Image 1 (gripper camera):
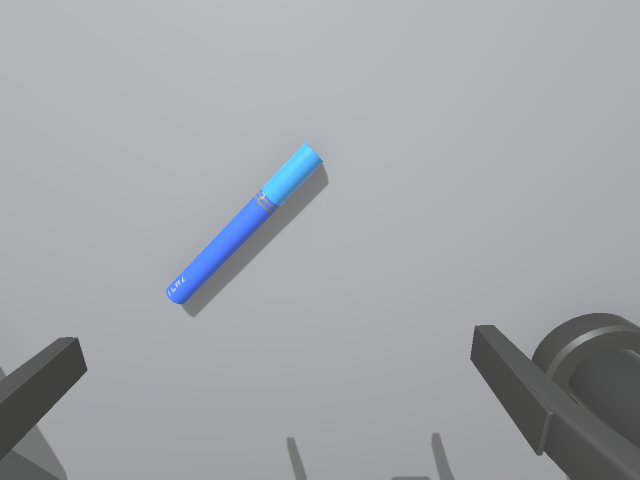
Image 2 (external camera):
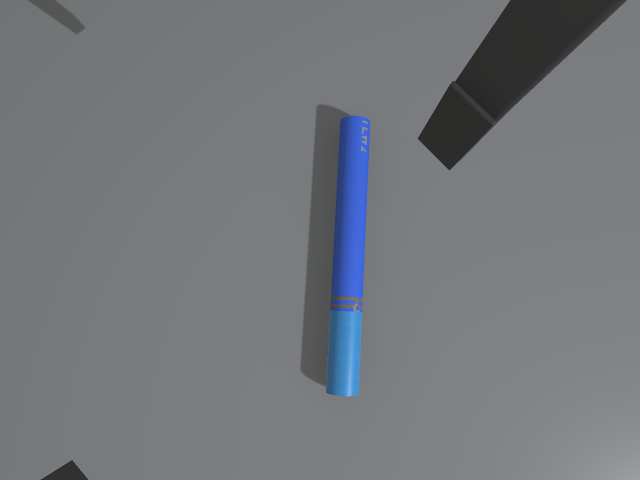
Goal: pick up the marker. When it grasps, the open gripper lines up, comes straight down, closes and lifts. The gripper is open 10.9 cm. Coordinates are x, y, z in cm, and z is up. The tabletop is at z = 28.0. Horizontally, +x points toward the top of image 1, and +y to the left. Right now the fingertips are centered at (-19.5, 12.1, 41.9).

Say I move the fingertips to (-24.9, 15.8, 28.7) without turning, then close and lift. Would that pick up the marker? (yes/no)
no

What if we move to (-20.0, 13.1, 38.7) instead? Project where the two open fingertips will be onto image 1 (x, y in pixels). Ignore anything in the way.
(116, 309) and (402, 301)

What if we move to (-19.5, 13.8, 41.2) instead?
(41, 338) and (404, 328)

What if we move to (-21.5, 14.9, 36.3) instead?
(114, 312) and (349, 305)
